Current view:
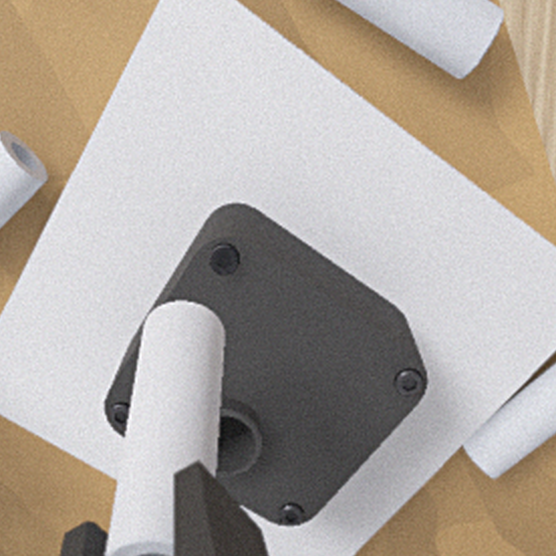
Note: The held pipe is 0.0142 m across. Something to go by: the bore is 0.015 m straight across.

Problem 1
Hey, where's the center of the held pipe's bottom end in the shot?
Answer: [184, 333]
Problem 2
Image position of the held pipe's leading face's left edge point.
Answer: [143, 328]
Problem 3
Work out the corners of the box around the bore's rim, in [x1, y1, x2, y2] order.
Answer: [190, 415, 255, 472]
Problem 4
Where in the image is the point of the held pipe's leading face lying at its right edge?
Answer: [224, 339]
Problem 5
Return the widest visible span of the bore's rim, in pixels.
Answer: 66 px
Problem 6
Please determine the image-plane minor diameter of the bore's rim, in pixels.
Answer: 56 px
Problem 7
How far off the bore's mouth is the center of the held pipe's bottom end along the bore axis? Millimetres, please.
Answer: 24.3 mm
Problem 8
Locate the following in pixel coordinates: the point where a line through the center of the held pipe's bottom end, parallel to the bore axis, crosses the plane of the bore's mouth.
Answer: [197, 288]
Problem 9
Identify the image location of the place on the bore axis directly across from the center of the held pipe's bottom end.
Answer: [214, 505]
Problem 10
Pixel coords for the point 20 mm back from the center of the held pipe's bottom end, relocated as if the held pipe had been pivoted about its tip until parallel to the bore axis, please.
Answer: [169, 383]
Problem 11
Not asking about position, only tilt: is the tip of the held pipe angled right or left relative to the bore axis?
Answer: left
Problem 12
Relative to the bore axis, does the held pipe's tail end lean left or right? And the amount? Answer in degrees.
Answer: right, 4.4 degrees
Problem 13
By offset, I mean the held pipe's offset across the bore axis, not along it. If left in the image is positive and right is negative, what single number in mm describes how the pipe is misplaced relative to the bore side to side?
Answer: +11.6 mm
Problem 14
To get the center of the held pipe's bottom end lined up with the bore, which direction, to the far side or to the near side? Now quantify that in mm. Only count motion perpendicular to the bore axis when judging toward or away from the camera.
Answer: far side, 34.7 mm
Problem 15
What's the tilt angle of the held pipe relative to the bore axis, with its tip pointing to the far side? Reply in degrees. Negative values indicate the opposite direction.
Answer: -18.3
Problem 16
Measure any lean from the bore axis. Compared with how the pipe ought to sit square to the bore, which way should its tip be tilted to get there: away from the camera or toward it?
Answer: Away from the camera
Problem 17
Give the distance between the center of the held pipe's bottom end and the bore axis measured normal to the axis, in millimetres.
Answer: 36.6 mm
